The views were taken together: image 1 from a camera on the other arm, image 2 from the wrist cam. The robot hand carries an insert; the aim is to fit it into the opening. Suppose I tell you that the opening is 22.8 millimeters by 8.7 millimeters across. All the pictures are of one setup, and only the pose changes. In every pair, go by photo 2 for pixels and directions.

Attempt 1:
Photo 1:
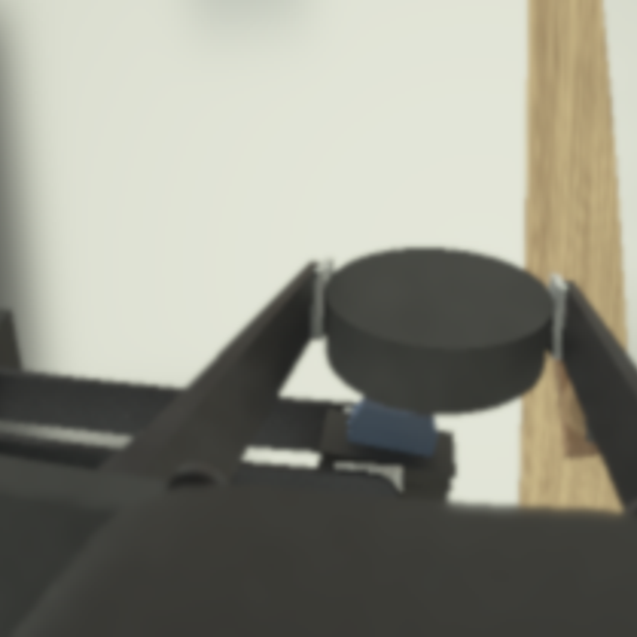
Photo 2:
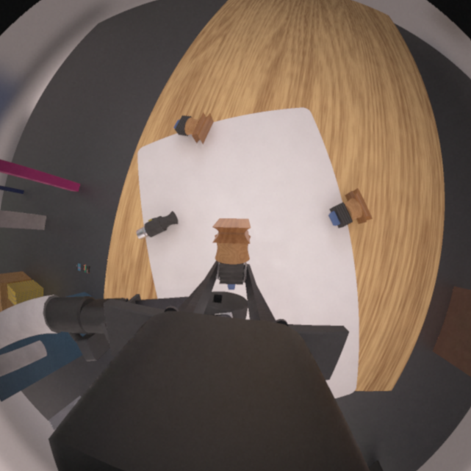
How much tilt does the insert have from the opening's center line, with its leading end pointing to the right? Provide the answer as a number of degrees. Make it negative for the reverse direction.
5

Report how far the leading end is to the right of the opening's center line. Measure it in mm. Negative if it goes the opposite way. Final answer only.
12.5

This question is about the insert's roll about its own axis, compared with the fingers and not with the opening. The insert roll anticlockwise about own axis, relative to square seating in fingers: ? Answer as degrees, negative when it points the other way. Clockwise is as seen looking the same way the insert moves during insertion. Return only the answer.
0

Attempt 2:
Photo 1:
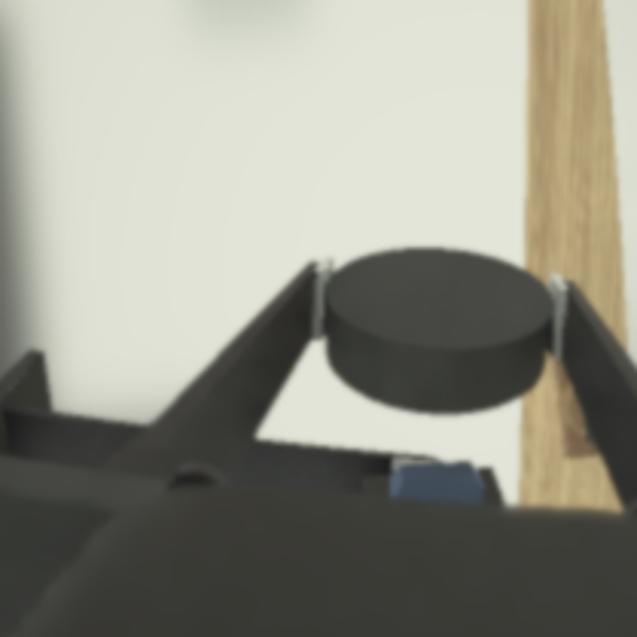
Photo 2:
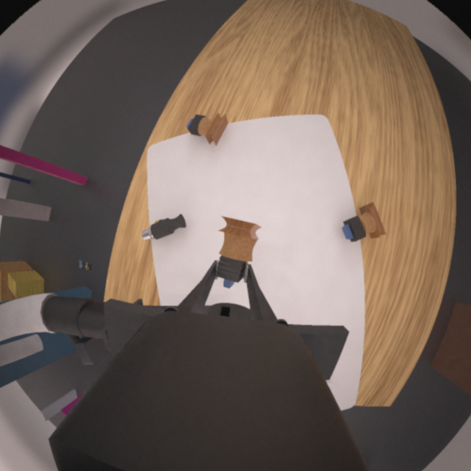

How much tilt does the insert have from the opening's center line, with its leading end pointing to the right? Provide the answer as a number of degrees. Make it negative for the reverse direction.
-4

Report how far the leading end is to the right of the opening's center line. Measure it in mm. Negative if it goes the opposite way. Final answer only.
-0.9

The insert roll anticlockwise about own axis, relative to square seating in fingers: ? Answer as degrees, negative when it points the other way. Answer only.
-13
